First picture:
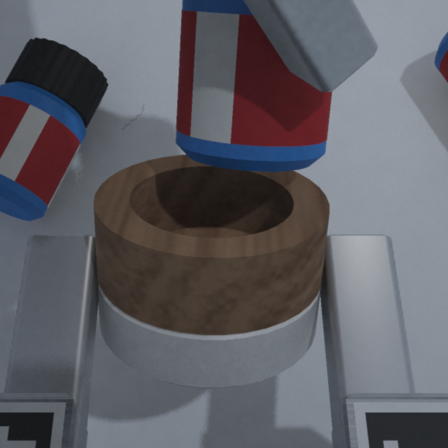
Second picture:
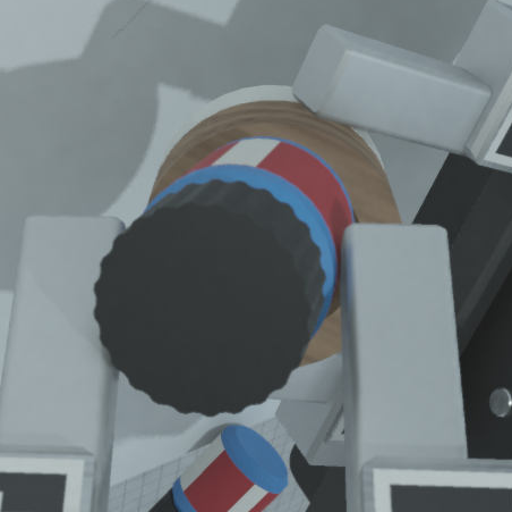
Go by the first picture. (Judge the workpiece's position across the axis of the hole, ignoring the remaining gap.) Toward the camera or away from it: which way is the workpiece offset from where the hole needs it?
Away
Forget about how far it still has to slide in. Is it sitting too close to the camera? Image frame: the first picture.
No
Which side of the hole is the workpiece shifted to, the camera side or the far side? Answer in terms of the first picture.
The far side, 3.4 mm.
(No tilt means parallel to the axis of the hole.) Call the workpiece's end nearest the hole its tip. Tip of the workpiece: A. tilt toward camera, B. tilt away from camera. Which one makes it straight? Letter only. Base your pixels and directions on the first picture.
B
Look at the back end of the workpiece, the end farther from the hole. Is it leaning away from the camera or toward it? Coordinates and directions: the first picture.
Away
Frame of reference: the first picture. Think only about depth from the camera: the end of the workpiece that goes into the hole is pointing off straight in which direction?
Toward the camera
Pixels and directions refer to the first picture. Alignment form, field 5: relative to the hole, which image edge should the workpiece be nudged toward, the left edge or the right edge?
Left edge
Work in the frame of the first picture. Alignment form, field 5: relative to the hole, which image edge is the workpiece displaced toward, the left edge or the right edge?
Right edge
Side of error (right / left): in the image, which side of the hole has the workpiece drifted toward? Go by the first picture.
Right
